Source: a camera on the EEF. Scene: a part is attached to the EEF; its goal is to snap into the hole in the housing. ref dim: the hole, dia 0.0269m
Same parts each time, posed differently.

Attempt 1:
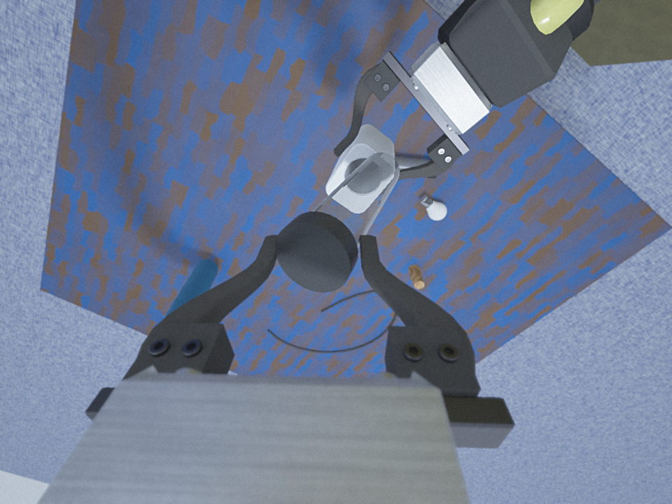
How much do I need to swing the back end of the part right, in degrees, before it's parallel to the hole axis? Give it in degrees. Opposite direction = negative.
+12
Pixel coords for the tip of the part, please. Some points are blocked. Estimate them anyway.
(381, 171)

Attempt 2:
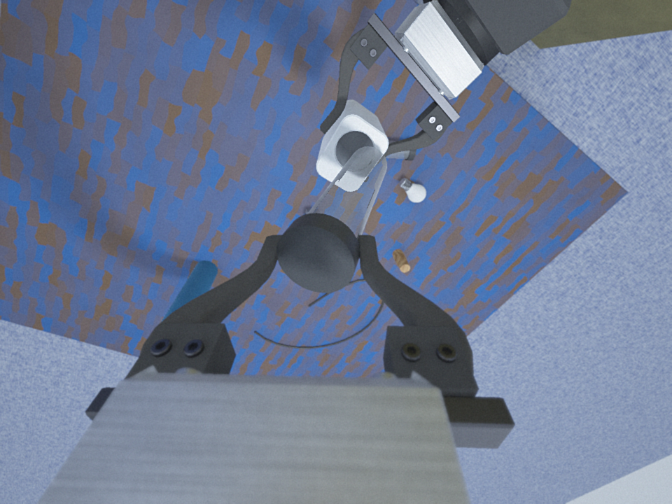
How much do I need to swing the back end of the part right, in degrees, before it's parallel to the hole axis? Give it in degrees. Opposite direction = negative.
+14
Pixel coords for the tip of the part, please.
(368, 165)

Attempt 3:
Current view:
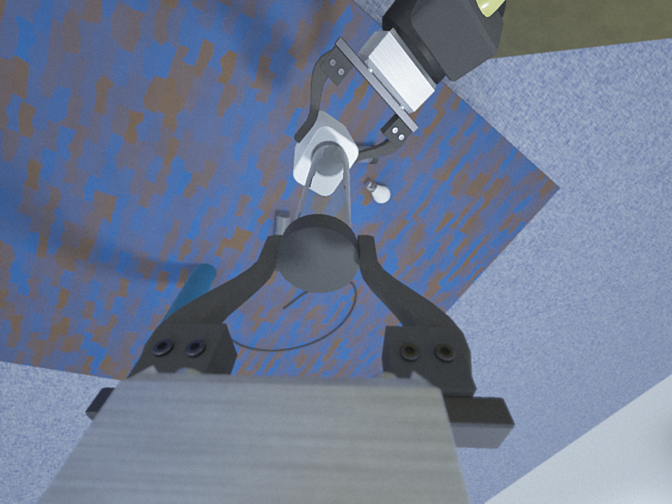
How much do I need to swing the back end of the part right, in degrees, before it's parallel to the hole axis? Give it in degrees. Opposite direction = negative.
+7
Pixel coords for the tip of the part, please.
(330, 163)

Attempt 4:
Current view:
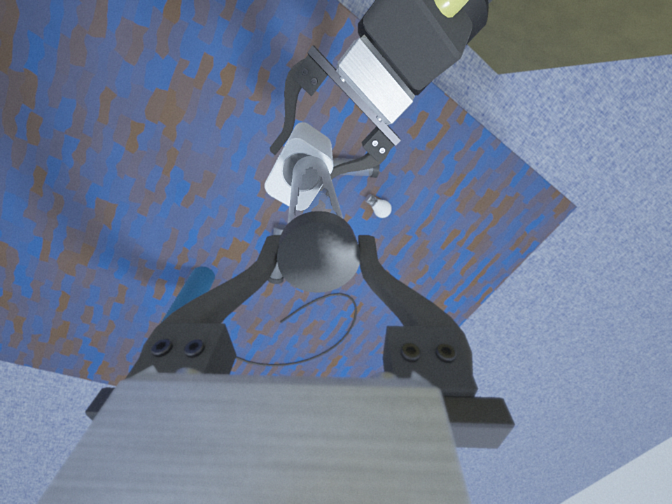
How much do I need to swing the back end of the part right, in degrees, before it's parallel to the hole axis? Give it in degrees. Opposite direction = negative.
-4
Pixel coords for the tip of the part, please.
(310, 174)

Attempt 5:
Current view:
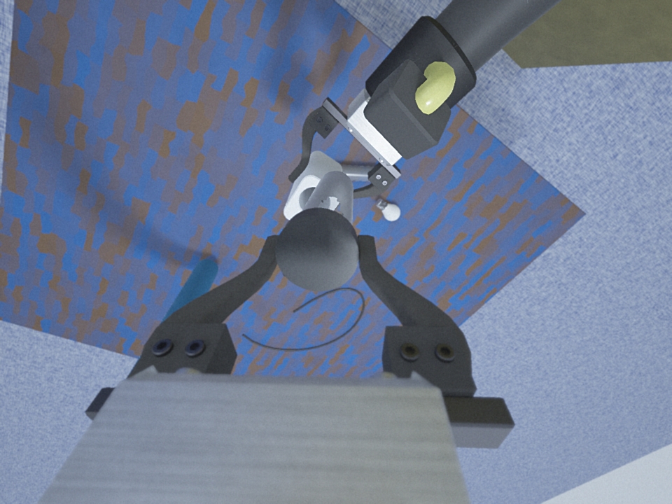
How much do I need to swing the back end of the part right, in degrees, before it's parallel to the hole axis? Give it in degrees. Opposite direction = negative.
+4
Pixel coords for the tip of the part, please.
(335, 188)

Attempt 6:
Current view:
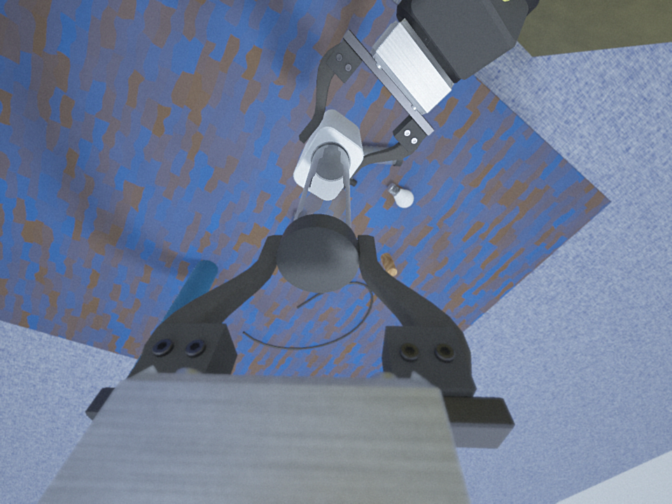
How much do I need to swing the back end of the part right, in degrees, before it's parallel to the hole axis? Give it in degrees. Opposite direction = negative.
0
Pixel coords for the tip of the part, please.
(330, 163)

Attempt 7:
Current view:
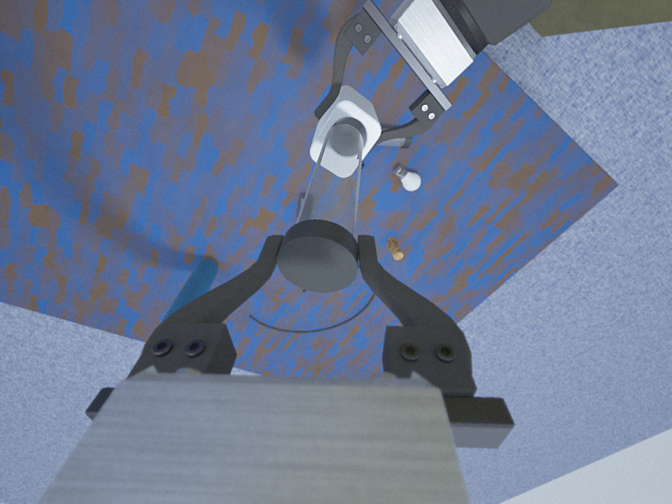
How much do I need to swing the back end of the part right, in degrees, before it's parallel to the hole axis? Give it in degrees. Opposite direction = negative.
+5
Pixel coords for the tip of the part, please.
(343, 143)

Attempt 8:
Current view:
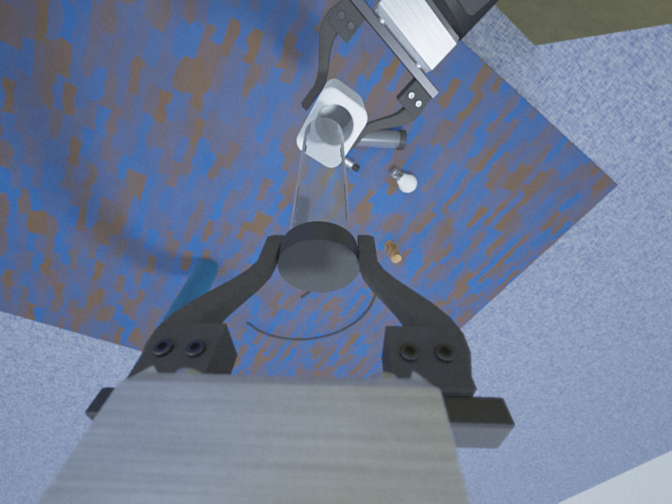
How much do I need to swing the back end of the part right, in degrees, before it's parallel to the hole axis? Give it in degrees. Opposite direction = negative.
-2
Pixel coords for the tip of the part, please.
(323, 136)
